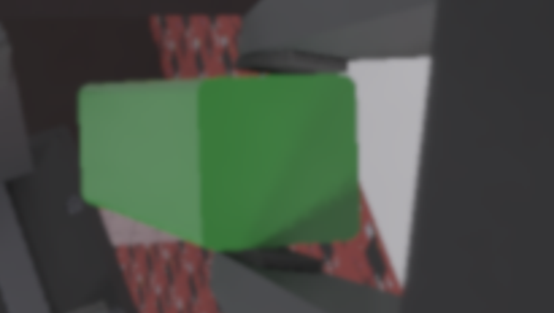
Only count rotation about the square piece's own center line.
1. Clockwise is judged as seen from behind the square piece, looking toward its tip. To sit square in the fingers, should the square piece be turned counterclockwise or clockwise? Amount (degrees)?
9° clockwise

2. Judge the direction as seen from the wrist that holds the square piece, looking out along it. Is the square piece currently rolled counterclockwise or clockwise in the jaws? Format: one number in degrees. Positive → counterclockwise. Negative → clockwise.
9

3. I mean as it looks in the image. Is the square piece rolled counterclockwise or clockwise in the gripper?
Counterclockwise

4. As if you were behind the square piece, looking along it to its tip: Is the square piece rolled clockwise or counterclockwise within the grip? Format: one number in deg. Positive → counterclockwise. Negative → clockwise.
9
